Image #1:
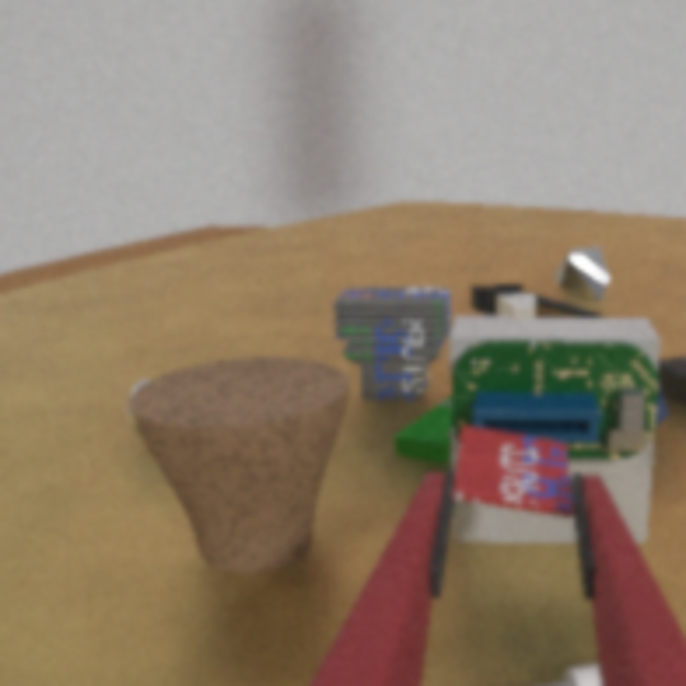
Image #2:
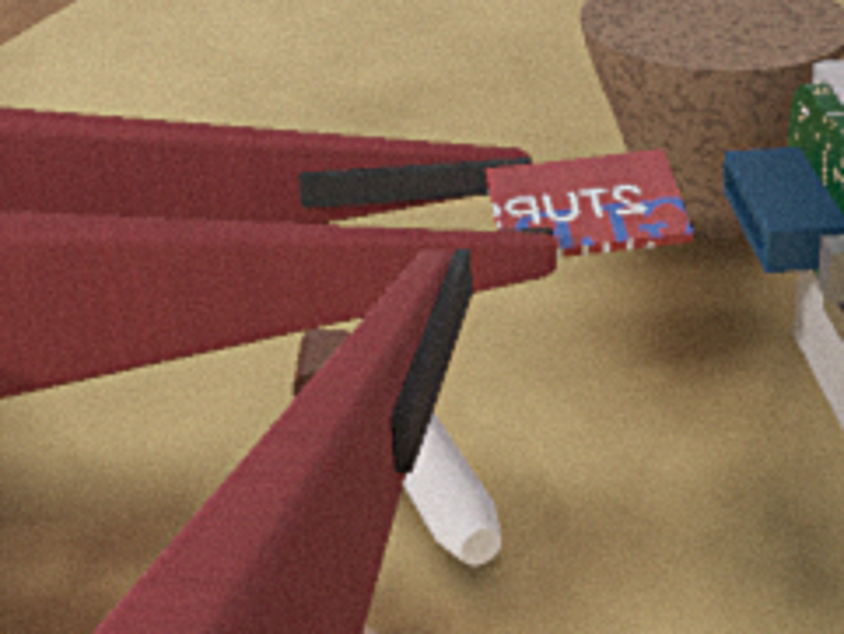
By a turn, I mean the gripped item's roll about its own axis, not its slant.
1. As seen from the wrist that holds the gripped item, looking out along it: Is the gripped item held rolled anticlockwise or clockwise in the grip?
clockwise

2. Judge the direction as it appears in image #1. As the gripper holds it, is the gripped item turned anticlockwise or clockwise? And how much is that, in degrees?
10 degrees clockwise

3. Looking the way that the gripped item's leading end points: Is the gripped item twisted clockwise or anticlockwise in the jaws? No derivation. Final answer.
clockwise

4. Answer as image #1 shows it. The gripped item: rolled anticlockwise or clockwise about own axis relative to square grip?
clockwise
